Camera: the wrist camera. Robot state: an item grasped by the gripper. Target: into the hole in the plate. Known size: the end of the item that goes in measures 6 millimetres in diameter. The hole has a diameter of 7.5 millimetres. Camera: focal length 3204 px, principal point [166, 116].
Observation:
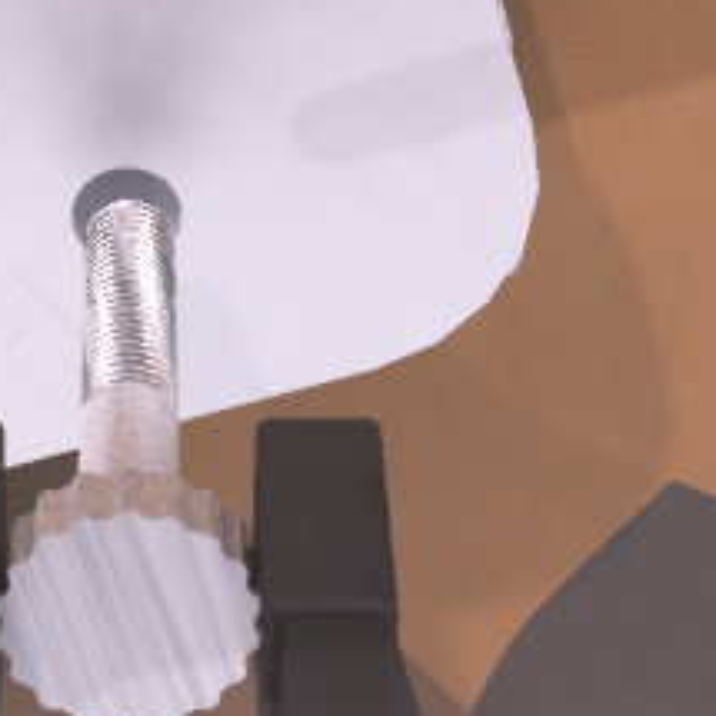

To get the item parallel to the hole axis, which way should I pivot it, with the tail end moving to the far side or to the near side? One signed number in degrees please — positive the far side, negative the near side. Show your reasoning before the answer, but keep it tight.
Leading end at [130, 237]
30 mm back along its center line: [129, 494]
If it were straight, that would be at [127, 495]
The difference has a component of 0.0 px to the near side
At about 14.66 px/mm, that's 0.0 / 14.66 = 0.0 mm
Its tail end leans asin(0.0 / 30) = 0° that way
=> 0

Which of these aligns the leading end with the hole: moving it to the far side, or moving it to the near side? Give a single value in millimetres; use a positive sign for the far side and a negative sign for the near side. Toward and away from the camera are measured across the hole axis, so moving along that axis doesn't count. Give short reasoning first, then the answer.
Leading end at [130, 237], hole at [126, 216]
Gap along the axis ≈ 7.2 mm
Pushed straight in, it lands at [130, 185]
Its miss has a component of 31.1 px to the near side
Scale that way ≈ 13.0 px/mm
Offset = 31.1 / 13.0 = 2.4 mm
=> 2.4
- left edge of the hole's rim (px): [71, 216]
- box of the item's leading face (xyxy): [86, 199, 174, 275]
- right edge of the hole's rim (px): [182, 217]
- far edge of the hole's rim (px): [126, 264]
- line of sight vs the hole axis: 29 deg
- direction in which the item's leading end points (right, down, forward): [-0.01, -0.46, 0.89]
